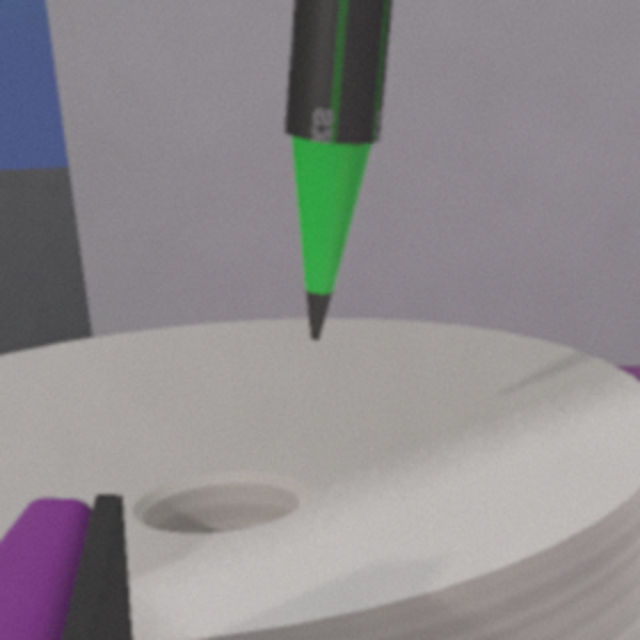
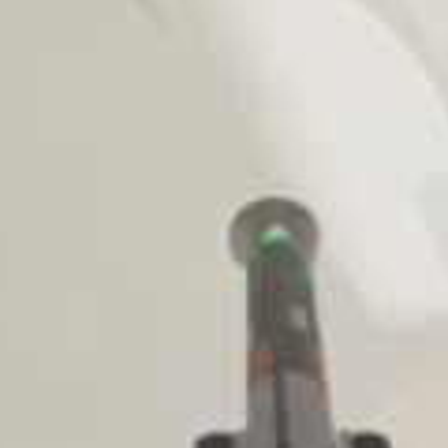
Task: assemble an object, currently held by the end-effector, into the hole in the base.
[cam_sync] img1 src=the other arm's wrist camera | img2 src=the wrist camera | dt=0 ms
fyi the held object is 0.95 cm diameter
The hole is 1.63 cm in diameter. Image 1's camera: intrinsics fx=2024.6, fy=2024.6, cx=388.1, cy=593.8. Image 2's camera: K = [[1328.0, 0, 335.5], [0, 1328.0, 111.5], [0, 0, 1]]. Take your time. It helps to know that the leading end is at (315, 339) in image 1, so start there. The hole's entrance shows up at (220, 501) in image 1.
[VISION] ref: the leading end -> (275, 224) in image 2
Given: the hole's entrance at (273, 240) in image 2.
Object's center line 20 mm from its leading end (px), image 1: (331, 141)
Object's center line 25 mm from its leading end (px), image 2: (279, 280)
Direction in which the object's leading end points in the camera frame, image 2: [-0.06, -0.24, 0.97]
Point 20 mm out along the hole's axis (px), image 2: (271, 301)
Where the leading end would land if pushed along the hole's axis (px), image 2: (277, 180)
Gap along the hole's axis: 1.54 cm

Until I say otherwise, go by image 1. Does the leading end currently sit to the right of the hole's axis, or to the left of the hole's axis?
Right

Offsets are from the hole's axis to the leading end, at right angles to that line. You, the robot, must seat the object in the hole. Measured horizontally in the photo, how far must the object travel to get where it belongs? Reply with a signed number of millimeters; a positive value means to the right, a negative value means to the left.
-11.4 mm

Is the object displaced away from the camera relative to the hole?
Yes

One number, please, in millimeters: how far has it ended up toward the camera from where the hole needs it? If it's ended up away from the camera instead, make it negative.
-2.4 mm
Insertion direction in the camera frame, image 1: [0.08, 0.92, 0.39]
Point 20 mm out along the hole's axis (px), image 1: (198, 312)
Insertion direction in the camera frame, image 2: [-0.03, -0.40, 0.92]
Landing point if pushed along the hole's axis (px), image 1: (328, 482)

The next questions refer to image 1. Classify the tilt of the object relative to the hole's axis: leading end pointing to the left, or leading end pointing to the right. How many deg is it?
10° left
